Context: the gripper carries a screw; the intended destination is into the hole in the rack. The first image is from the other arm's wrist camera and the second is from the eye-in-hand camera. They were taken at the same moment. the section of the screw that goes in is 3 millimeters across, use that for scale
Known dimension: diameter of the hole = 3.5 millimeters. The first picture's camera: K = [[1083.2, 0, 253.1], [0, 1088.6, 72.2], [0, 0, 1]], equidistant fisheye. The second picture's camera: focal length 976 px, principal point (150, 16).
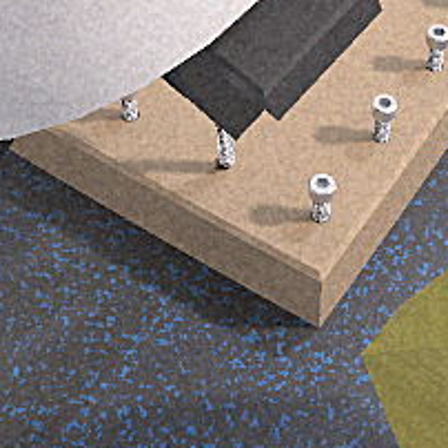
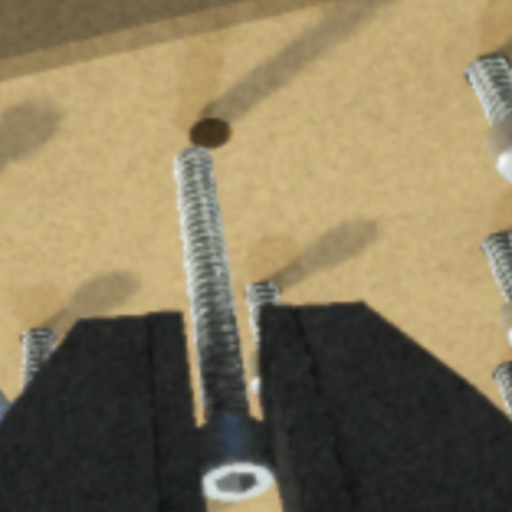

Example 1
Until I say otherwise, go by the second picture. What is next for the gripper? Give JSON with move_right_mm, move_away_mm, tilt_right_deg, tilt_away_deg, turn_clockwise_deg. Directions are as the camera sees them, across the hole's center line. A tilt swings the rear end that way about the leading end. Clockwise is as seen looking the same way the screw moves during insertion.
{"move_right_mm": 1.6, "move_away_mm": 0.0, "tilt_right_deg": -1, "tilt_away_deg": 1, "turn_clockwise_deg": 0}
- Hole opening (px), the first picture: (221, 163)
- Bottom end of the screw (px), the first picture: (227, 160)
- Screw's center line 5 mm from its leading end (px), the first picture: (225, 142)
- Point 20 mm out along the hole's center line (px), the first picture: (215, 91)
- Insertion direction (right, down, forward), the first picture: [0.03, 0.68, 0.73]
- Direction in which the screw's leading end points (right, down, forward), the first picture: [0.04, 0.68, 0.73]
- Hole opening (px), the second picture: (210, 133)
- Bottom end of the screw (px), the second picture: (193, 157)
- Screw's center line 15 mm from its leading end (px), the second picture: (215, 326)
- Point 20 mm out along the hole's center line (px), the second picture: (242, 362)
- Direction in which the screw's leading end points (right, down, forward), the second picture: [-0.06, -0.61, 0.79]
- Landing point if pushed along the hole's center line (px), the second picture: (190, 136)
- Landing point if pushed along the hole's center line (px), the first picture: (227, 167)
